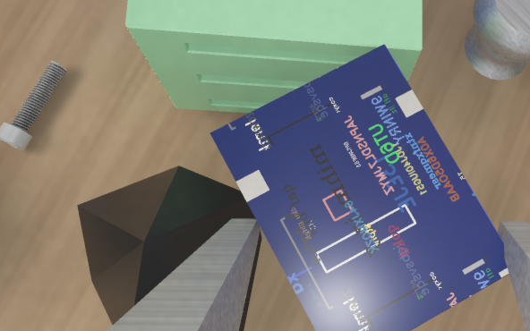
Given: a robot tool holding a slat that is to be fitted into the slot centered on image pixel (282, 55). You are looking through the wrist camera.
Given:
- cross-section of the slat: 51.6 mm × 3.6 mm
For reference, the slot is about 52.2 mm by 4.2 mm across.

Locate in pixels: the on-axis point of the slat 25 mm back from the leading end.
[344, 170]
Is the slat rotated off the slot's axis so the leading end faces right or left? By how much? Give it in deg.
30 degrees left
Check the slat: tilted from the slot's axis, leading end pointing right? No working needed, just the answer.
no
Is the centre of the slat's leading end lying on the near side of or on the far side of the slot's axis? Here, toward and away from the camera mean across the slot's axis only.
near side
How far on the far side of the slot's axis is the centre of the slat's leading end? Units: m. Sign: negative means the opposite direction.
-0.0065
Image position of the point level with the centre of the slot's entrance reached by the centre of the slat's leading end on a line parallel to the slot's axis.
[301, 44]
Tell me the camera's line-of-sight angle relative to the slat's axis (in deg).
66
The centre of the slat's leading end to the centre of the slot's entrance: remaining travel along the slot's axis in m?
0.0131 m
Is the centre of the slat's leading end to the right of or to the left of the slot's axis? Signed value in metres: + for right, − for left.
0.0050
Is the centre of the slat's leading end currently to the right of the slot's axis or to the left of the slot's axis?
right
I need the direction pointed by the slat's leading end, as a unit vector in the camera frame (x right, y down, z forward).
[-0.49, -0.87, 0.12]
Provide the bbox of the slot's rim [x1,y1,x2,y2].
[184, 43, 375, 65]
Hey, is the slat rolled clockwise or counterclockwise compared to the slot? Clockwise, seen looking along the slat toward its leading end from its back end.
counterclockwise
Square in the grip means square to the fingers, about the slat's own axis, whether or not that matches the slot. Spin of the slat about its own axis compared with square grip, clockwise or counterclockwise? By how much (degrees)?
0 degrees
